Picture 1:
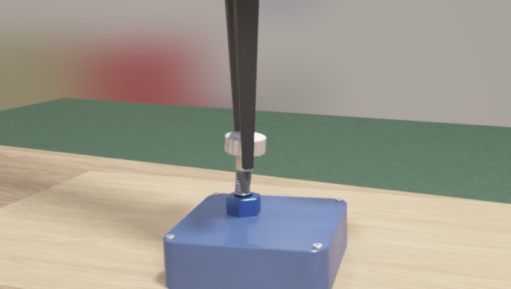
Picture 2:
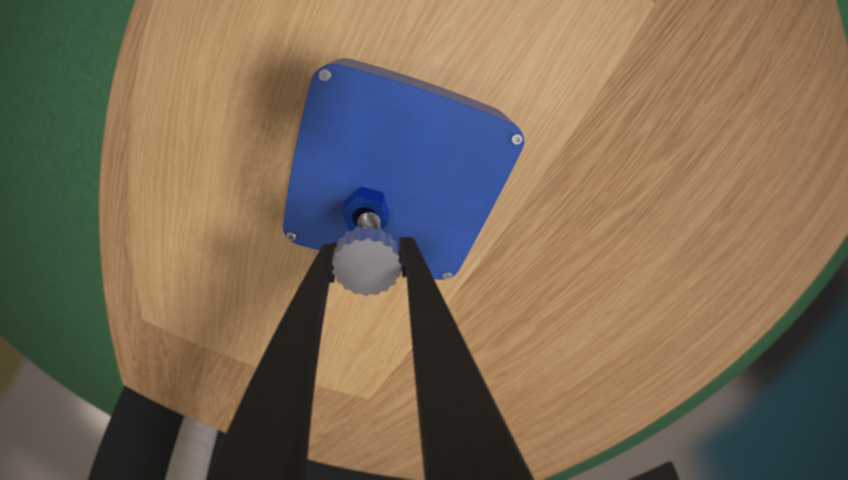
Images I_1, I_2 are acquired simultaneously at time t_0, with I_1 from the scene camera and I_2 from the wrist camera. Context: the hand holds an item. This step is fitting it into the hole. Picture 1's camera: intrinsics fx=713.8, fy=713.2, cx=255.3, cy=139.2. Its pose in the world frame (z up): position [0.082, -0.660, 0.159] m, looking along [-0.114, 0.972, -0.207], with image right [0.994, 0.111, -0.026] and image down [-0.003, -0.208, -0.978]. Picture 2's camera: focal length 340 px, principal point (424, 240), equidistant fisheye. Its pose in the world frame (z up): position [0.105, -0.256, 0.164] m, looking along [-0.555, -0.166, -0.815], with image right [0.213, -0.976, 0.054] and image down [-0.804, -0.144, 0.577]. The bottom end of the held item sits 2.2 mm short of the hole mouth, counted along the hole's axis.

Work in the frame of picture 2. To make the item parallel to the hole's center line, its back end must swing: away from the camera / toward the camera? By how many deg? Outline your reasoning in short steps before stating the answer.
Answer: Tip at (369, 222)
30 mm back along its center line: (367, 261)
If it were straight, that would be at (362, 267)
The difference has a component of 5.9 px toward the camera
At about 2.16 px/mm, that's 5.9 / 2.16 = 2.7 mm
Its back end leans asin(2.7 / 30) = 5° that way, so its tip points away from the camera
Answer: 5° away
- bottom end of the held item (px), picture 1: (242, 192)
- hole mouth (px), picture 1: (243, 195)
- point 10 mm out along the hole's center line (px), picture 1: (242, 179)
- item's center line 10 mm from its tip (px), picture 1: (243, 176)
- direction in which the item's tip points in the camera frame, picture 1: [-0.06, 0.96, 0.26]
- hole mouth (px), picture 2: (364, 218)
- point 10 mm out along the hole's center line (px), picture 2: (362, 231)
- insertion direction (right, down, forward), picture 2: [-0.05, -0.58, 0.82]
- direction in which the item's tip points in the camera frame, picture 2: [-0.11, -0.51, 0.85]
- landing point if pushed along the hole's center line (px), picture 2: (369, 219)
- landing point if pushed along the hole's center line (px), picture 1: (242, 196)

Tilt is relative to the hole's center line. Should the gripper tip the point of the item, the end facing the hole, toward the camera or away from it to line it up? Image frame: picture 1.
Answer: Toward the camera

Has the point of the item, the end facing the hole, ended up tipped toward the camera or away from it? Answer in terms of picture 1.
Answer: Away from it
